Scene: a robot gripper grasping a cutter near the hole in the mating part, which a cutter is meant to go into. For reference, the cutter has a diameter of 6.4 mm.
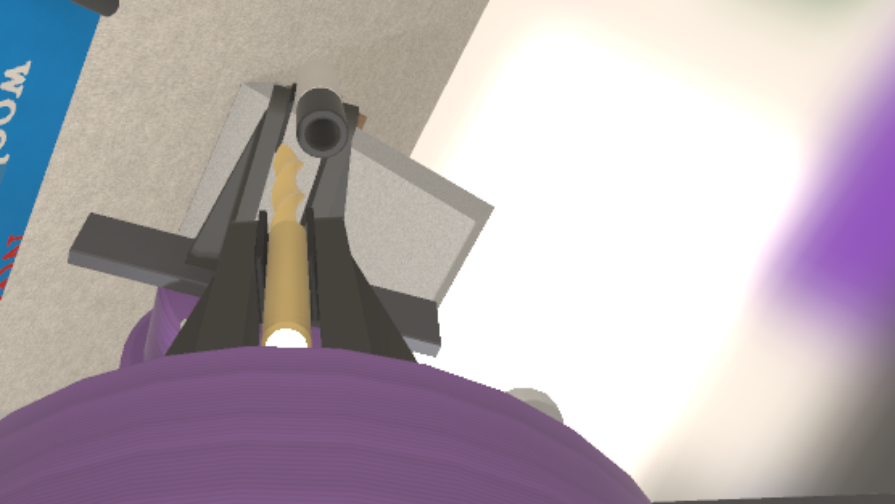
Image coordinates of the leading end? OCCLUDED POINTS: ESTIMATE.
x=289, y=156
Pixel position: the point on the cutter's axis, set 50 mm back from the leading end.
x=287, y=276
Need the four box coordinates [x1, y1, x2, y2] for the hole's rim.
[307, 119, 337, 148]
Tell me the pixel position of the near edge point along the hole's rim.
x=322, y=119
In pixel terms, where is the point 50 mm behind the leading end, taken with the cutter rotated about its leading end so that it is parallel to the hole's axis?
x=286, y=273
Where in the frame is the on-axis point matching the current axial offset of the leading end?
x=323, y=138
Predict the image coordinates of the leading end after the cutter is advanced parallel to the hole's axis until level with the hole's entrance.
x=289, y=151
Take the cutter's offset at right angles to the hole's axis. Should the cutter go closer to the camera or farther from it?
Closer
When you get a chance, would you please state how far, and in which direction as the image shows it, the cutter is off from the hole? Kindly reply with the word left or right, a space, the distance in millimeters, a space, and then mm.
left 7.4 mm
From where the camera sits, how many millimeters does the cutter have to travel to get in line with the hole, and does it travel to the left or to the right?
7.4 mm, to the right
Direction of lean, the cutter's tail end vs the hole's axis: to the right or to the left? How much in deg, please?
Right, 0.2 degrees
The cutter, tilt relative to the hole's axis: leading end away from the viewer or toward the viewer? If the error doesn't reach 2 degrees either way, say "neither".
neither
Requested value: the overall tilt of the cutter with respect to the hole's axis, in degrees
0.7 degrees
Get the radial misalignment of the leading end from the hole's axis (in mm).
8.3 mm
